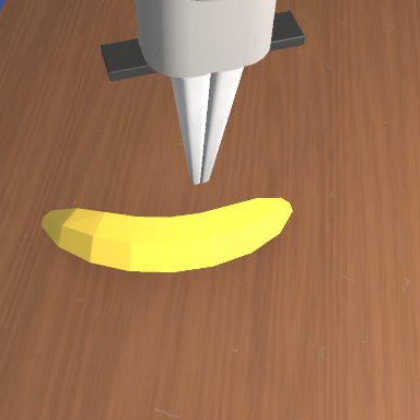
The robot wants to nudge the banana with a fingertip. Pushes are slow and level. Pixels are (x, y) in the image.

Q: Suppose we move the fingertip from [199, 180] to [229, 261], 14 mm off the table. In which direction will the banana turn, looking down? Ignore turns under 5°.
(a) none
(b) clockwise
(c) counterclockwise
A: b
